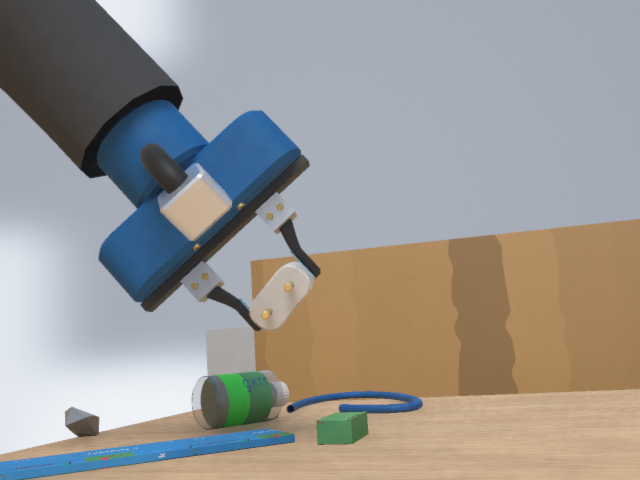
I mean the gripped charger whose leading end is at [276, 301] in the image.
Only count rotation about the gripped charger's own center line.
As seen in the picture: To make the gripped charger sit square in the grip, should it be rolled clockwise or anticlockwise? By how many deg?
7.7° clockwise

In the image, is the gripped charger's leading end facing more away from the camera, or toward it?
Toward

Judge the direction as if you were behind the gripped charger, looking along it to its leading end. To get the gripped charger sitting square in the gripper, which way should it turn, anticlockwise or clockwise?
Anticlockwise

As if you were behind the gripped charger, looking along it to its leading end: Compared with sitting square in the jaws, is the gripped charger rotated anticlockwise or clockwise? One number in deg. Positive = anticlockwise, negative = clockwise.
-7.7

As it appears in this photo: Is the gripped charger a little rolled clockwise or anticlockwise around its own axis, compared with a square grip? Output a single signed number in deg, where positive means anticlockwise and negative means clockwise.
7.7
